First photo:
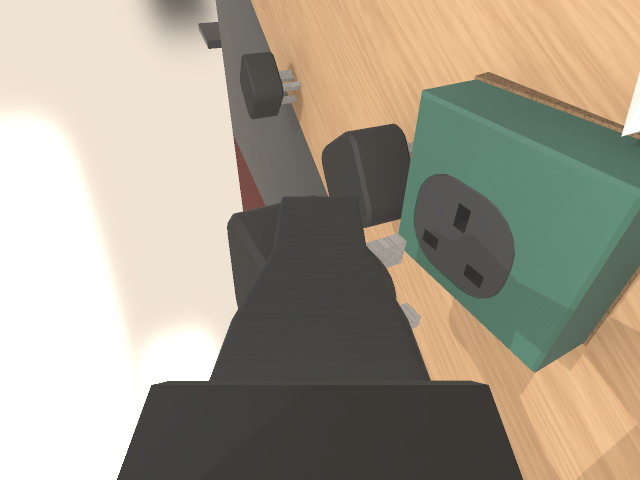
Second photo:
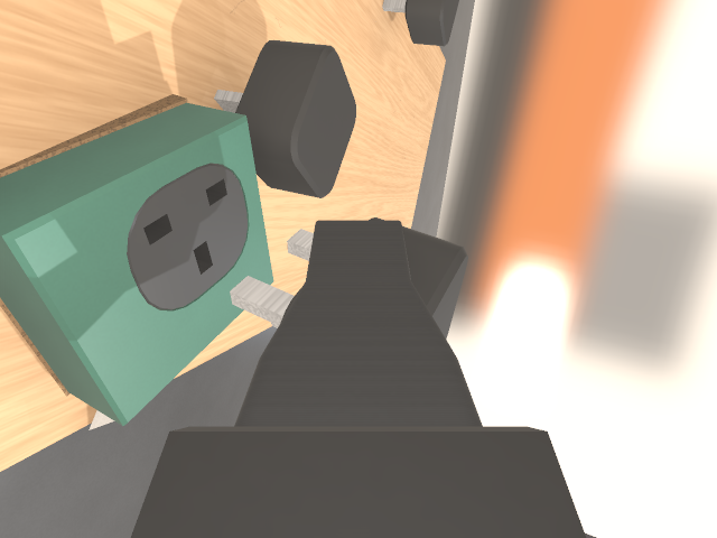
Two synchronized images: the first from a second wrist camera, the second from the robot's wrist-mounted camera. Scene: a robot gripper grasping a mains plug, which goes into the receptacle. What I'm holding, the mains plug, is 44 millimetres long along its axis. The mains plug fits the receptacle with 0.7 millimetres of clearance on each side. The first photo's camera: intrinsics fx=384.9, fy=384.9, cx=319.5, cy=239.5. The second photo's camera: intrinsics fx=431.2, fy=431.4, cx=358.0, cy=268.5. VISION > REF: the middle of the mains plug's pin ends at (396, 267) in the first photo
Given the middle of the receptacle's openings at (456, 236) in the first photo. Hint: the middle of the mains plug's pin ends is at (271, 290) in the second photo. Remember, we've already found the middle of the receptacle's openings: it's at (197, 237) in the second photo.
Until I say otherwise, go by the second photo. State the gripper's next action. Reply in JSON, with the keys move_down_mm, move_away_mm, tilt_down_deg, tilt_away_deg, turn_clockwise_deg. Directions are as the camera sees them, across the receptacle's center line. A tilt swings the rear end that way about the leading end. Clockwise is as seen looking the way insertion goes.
{"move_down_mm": -6.6, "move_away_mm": 1.2, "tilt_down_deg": -2, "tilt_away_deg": -2, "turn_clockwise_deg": 0}
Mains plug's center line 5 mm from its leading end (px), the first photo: (383, 271)
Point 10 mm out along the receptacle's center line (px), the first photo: (433, 244)
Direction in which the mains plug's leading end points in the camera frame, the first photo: [0.88, -0.26, 0.40]
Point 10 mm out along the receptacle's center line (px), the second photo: (224, 247)
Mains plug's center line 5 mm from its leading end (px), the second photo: (286, 297)
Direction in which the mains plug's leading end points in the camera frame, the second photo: [-0.88, -0.34, 0.33]
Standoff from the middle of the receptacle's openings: 30 mm
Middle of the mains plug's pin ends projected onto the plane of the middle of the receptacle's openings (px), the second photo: (186, 257)
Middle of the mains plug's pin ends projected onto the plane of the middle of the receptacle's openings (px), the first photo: (471, 237)
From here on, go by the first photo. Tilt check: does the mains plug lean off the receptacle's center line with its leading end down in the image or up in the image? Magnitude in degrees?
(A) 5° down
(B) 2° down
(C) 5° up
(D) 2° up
B
